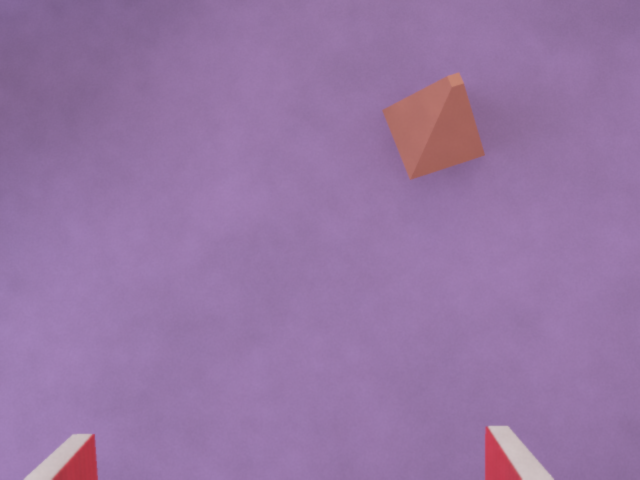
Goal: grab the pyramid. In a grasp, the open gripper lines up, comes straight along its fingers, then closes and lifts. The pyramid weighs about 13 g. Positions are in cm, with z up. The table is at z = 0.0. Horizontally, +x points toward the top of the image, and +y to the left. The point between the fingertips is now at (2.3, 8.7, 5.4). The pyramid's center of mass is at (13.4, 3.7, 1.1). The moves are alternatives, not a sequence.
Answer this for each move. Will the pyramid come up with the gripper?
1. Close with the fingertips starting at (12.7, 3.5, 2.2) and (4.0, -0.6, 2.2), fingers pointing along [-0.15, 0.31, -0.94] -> No.
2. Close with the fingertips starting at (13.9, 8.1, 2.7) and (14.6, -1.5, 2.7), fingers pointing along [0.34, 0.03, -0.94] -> Yes.
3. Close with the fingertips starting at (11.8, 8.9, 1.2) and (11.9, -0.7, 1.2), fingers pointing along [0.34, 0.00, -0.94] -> No.
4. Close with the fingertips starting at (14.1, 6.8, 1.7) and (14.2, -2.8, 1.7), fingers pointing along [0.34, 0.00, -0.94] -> Yes.
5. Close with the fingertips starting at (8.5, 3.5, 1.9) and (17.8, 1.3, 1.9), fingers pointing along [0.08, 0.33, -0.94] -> No.
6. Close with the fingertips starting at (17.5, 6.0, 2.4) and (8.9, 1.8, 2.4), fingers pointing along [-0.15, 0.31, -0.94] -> Yes.
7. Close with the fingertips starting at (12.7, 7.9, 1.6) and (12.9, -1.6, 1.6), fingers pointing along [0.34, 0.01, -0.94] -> Yes.
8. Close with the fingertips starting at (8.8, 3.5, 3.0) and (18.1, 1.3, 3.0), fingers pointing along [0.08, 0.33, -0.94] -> No.
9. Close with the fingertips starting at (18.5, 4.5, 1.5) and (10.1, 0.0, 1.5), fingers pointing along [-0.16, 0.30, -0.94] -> No.
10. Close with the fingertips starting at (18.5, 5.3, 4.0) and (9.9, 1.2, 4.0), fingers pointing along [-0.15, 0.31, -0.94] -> No.
